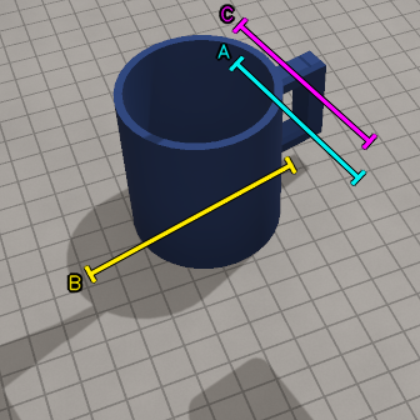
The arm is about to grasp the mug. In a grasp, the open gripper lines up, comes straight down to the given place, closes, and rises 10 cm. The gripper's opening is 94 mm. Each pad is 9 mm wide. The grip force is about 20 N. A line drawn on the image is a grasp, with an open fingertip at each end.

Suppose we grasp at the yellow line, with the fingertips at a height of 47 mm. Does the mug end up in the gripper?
No
